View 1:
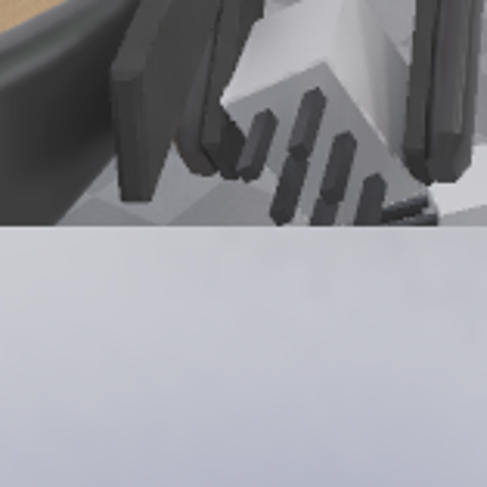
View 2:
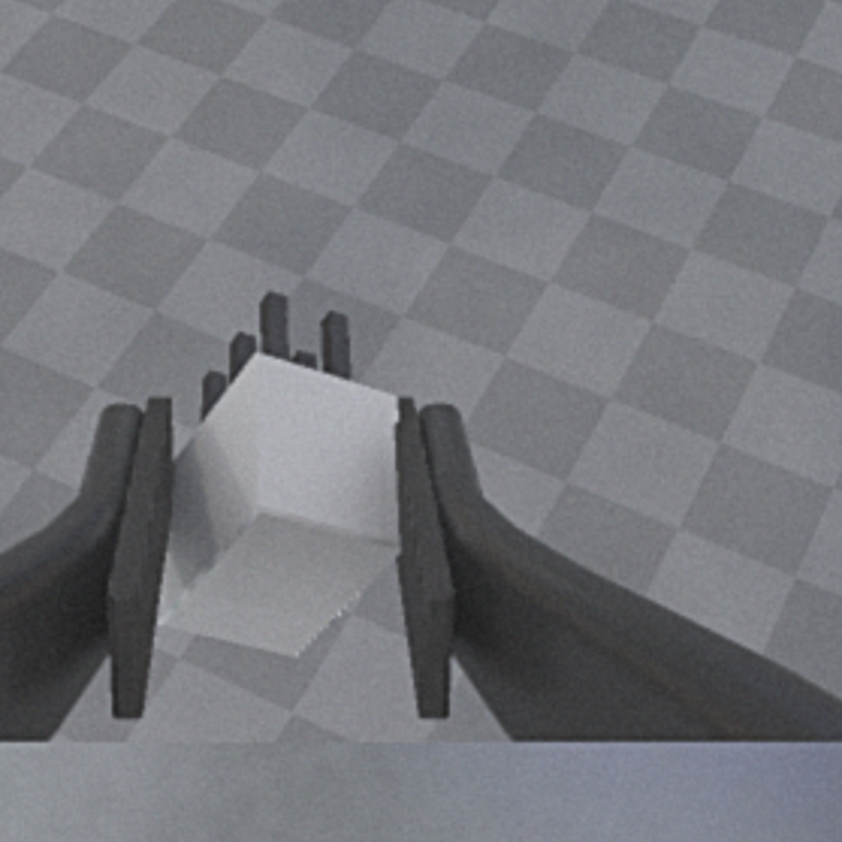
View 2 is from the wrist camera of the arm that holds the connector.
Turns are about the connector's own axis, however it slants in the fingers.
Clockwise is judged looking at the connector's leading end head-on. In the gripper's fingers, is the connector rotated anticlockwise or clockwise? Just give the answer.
Anticlockwise
